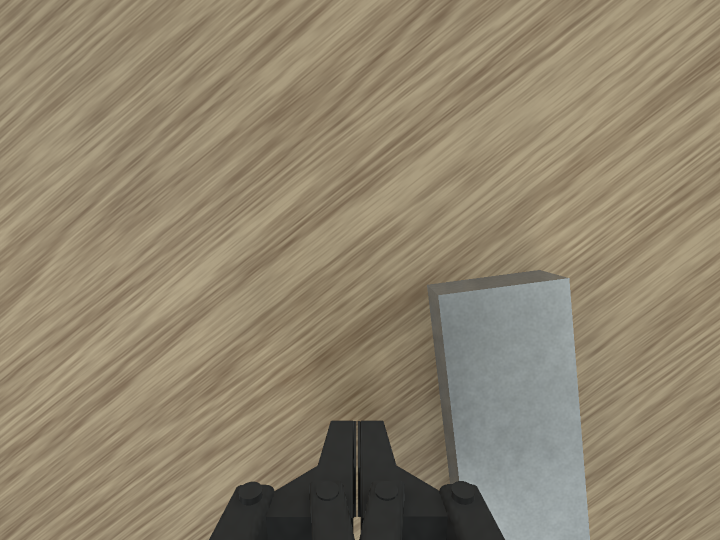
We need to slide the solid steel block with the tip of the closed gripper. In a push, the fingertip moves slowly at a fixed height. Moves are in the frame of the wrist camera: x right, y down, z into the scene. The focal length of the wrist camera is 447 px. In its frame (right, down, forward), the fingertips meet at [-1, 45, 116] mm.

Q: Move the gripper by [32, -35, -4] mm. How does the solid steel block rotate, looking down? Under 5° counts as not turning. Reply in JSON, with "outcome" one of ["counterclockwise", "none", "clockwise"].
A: {"outcome": "clockwise"}
